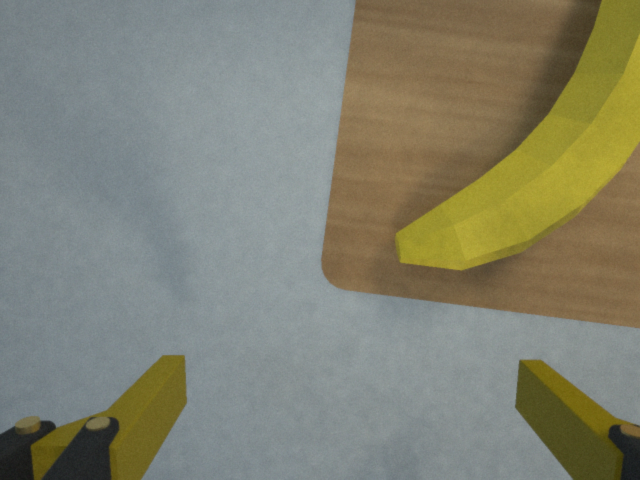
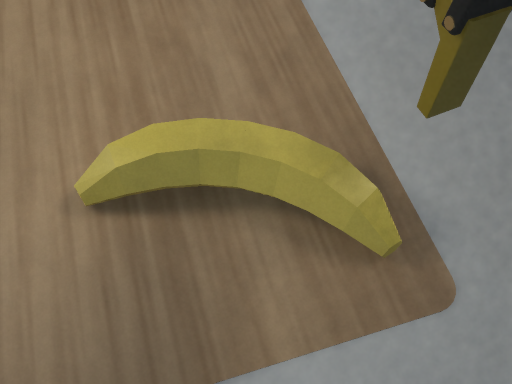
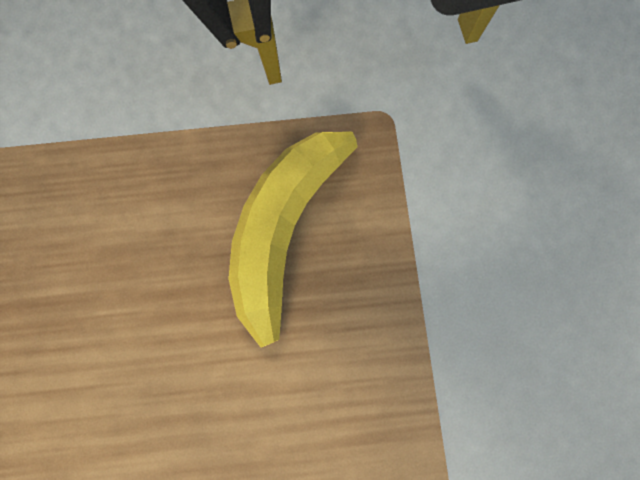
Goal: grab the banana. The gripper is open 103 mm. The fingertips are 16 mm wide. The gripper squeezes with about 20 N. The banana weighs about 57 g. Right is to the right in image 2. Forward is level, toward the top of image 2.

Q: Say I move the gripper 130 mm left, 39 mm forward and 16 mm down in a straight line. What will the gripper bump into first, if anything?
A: Nothing
